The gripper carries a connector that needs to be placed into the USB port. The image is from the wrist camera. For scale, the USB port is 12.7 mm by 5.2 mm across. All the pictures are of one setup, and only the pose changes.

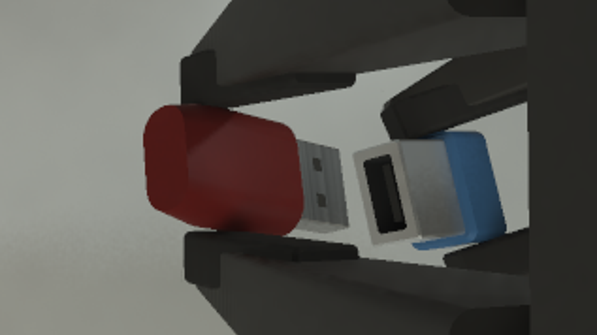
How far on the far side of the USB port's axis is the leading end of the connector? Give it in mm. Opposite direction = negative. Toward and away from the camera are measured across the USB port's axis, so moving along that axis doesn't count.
-5.6
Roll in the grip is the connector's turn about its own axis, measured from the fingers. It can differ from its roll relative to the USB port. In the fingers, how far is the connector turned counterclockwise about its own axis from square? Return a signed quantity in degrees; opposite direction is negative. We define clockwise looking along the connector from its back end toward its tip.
14
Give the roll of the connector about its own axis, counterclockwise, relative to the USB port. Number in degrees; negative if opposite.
1
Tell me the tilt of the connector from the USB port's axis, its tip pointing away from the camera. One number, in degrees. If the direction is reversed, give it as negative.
-1

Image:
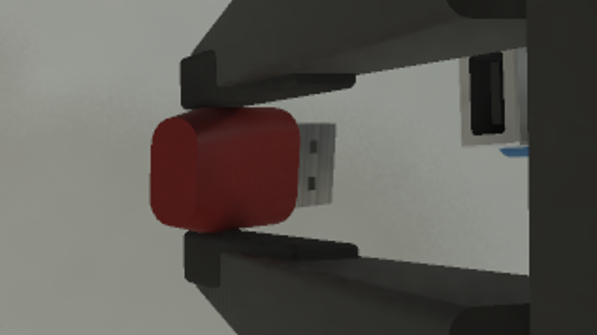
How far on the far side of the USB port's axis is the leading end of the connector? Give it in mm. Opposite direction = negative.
9.1
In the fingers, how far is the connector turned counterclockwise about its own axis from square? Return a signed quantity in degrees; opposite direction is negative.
-6
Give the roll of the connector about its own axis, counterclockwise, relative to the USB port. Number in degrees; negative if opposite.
-7
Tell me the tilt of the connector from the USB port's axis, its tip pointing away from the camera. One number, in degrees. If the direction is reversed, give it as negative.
6

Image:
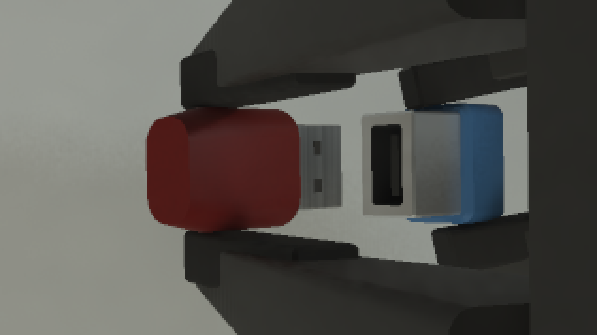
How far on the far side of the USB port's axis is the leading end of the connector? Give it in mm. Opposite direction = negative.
0.0
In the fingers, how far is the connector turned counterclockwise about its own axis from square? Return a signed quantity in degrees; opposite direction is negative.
0
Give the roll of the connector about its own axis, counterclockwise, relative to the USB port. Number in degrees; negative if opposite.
0
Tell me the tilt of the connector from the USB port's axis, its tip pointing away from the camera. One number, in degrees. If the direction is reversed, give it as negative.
0

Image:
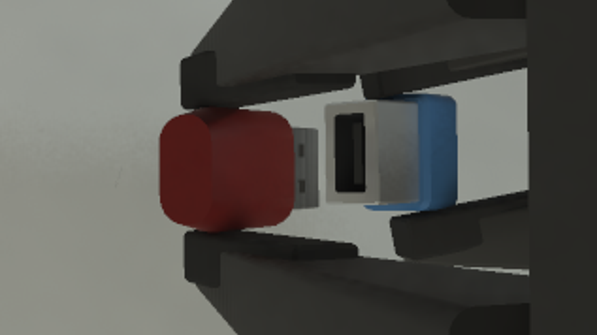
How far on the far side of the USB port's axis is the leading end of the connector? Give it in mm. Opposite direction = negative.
0.8
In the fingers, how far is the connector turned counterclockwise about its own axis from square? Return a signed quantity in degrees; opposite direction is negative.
0
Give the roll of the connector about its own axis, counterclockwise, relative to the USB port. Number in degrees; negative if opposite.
0
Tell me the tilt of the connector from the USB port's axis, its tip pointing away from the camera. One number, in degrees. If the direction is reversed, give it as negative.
7
